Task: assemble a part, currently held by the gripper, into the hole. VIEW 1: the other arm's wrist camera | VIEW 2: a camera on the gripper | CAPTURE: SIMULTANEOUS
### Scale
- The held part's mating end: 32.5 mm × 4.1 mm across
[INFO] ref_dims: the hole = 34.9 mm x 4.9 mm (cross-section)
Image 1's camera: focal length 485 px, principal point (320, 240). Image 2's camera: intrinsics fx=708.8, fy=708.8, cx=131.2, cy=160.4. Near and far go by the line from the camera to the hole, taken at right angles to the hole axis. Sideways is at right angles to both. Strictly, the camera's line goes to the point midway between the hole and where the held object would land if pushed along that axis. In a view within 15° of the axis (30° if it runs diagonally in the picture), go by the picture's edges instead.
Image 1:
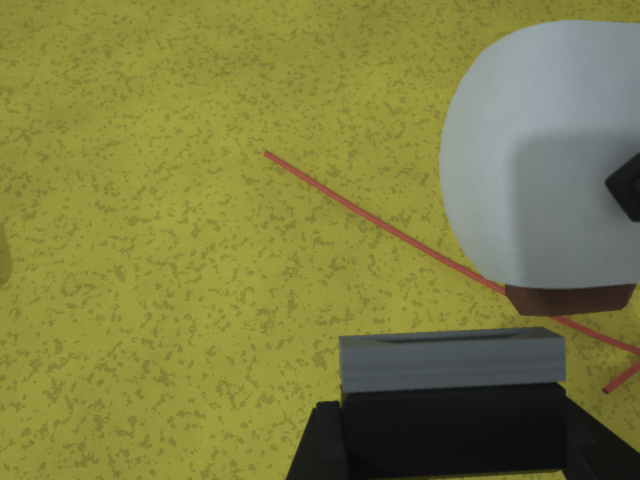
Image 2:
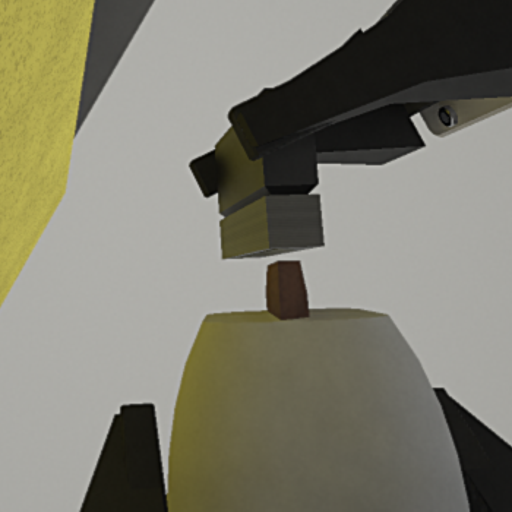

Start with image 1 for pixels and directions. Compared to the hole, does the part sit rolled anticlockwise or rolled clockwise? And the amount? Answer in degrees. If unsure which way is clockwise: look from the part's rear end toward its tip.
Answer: anticlockwise, 11°

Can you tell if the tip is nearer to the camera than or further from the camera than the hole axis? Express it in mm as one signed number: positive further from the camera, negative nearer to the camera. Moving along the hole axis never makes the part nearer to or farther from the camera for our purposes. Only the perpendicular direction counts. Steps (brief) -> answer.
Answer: Image 1: tip at (580, 311), hole at (447, 336)
Image 2: tip at (283, 262), hole at (265, 253)
Let g be the gap along the axis, d the offset away from image 1's camera, and s the offset to the right in image 1
s ≈ 25.3 mm
In image 1 it looks 5.7 mm out along the axis: 0.97 g + 0.25 d - 0.03 s = 5.7
In image 2 it looks 2.5 mm across the axis (right is positive): -0.79 d + 0.61 s = 2.5
Solving: g = 2.4 mm, d = 16.4 mm
=> 16.4
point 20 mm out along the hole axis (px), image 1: (444, 235)
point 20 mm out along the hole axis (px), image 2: (273, 362)
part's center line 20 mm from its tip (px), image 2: (294, 403)
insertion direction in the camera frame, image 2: [-0.04, -0.98, 0.18]
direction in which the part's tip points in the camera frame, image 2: [-0.04, -0.98, 0.18]
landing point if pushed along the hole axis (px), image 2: (281, 245)
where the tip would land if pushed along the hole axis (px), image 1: (580, 324)

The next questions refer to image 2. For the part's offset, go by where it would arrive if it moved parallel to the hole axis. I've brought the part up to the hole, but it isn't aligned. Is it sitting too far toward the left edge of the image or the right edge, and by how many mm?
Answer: The right edge, 2.8 mm

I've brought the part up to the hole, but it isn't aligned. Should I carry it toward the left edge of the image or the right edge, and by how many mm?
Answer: The left edge, 2.8 mm

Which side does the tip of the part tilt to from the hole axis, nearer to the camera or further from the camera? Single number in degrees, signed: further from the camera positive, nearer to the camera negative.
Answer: 0
